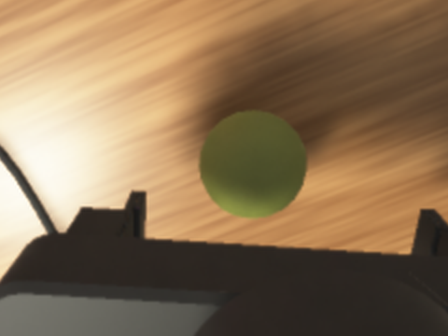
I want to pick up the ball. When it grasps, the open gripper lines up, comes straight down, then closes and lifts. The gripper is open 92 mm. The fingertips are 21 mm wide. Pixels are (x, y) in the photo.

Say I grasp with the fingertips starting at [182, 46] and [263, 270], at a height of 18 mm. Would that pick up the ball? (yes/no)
yes
